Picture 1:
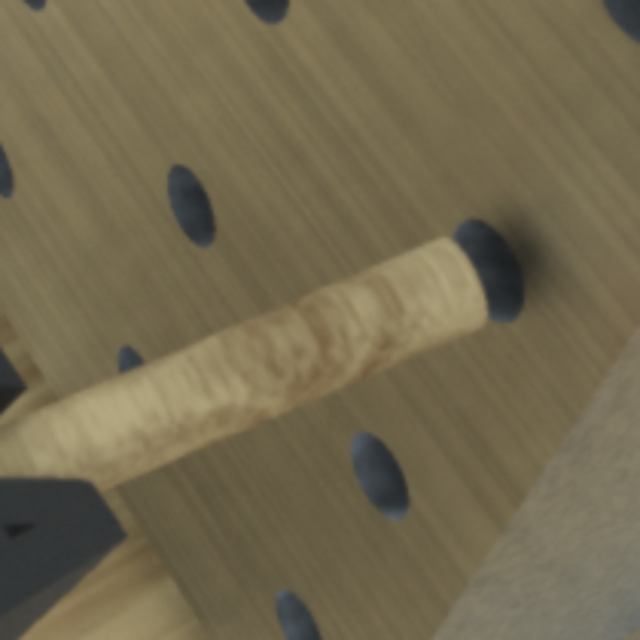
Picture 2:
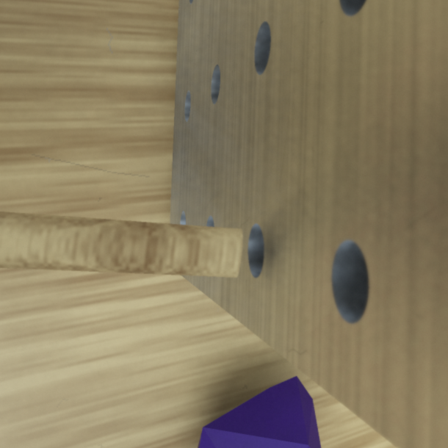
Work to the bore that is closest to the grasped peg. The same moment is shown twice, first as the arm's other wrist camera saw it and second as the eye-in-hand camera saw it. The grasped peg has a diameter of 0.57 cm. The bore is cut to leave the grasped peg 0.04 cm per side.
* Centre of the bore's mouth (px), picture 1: [487, 271]
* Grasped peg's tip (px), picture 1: [460, 283]
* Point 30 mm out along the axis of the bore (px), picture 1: [33, 467]
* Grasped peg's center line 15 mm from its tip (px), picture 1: [222, 385]
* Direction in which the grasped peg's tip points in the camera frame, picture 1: [0.92, -0.39, 0.06]
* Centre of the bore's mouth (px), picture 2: [255, 250]
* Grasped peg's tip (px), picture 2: [238, 252]
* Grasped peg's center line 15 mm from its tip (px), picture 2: [96, 244]
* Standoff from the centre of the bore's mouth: 2 mm
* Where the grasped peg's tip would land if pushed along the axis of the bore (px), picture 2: [256, 252]
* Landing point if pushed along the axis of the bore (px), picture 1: [491, 269]

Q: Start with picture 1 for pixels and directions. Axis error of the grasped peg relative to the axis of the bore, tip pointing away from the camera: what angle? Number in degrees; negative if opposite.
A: -10

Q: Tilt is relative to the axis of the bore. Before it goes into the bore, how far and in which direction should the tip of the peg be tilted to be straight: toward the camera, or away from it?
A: 10° away from the camera
